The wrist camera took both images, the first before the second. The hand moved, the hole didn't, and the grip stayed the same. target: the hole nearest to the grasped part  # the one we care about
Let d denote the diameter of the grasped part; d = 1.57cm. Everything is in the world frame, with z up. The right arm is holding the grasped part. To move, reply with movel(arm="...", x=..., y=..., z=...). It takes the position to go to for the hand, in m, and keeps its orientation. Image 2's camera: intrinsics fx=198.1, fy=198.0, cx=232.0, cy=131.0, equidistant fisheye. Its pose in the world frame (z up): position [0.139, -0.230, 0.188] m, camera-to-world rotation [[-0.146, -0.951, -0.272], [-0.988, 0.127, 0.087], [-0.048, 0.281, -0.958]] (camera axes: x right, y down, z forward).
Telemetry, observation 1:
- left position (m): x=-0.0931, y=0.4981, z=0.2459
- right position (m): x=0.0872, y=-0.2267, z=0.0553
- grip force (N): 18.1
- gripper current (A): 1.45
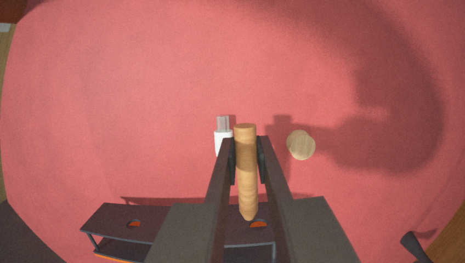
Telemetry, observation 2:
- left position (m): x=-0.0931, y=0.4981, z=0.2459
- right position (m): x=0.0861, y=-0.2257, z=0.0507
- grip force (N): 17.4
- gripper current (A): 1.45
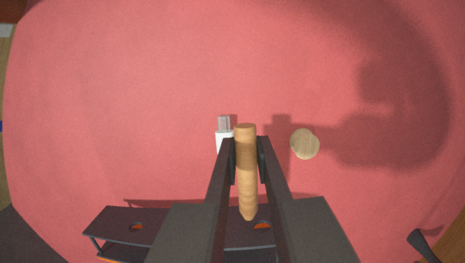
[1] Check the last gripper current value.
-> 1.45 A
